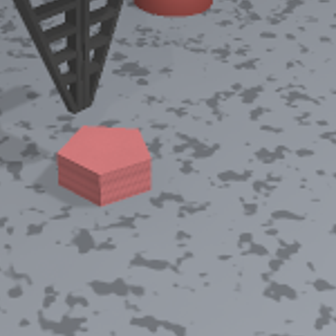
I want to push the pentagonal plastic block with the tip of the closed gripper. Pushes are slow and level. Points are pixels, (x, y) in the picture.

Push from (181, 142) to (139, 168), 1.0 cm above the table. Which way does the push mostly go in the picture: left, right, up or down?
left

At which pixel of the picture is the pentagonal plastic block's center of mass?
(106, 163)

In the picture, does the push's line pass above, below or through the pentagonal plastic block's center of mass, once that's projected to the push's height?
Below it

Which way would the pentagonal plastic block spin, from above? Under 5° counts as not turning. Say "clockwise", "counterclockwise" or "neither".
clockwise
